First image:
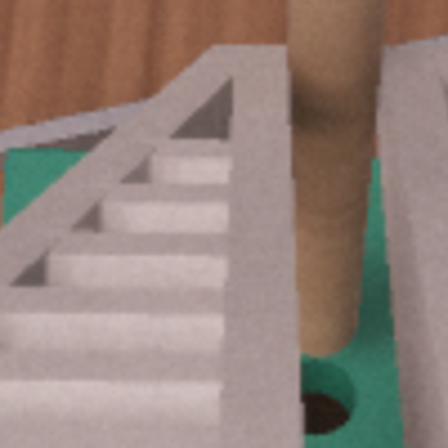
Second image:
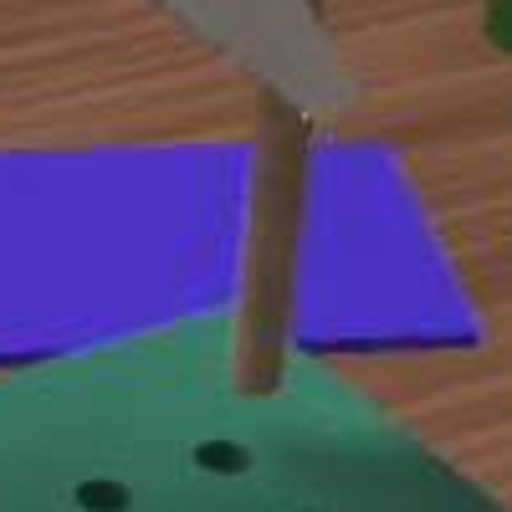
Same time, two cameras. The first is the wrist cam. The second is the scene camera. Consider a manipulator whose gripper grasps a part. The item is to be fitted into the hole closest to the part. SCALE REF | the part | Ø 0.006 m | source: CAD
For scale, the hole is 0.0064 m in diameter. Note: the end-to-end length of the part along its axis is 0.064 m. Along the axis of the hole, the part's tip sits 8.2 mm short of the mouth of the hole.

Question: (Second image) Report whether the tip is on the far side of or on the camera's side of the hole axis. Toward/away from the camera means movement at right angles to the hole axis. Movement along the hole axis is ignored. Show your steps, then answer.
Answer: The second image: tip at [252, 384], hole at [223, 456]
The first image: tip at [318, 322], hole at [315, 397]
Let g be the gap along the axis, d the offset away from the second image's camera, and s the offset to the right in the second image
s ≈ 2.2 mm
In the second image it looks 7.9 mm out along the axis: 0.84 g + 0.55 d = 7.9
In the first image it looks -0.2 mm across the axis (right is positive): -0.79 d + 0.62 s = -0.2
Solving: g = 8.1 mm, d = 2.0 mm
=> far side

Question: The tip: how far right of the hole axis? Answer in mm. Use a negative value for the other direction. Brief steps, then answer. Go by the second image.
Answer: Tip at [252, 384], hole at [223, 456]
Gap along the axis ≈ 8.2 mm
Pushed straight in, it lands at [245, 449]
Its miss has a component of 20.1 px right
Scale that way ≈ 9.32 px/mm
Offset = 20.1 / 9.32 = 2.2 mm
=> 2.2

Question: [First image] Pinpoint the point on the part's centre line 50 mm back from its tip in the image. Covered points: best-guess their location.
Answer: [337, 6]

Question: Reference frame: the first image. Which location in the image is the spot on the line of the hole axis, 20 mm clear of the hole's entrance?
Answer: [322, 295]

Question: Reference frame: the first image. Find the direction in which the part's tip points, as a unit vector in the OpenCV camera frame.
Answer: [0.03, 0.44, 0.90]

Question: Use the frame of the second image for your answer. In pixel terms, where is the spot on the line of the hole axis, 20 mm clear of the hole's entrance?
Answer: [241, 297]

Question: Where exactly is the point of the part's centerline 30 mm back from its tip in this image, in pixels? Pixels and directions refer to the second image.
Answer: [280, 140]

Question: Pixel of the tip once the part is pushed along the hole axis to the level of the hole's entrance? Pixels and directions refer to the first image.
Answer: [315, 362]
